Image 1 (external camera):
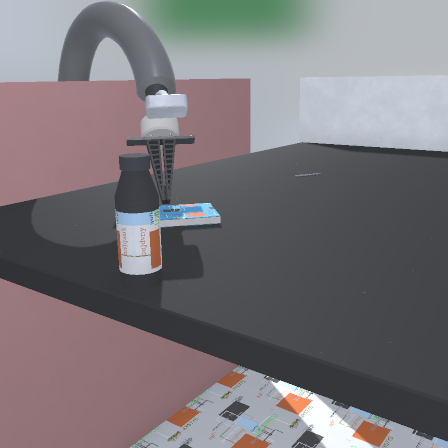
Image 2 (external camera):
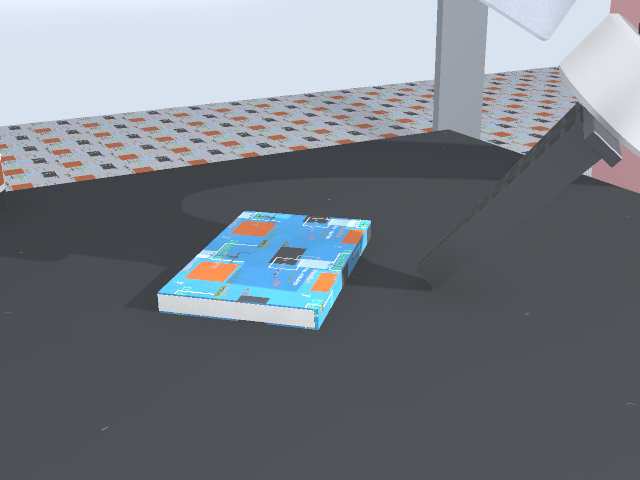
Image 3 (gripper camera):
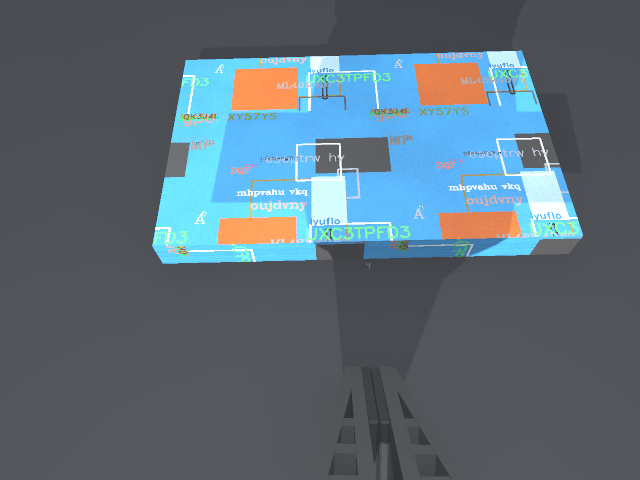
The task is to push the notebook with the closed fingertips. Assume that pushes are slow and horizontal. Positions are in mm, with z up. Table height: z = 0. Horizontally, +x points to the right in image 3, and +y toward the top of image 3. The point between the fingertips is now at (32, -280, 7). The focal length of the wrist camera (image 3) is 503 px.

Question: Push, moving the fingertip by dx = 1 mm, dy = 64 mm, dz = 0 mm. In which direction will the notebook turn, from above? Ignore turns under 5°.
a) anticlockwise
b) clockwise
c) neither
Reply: c
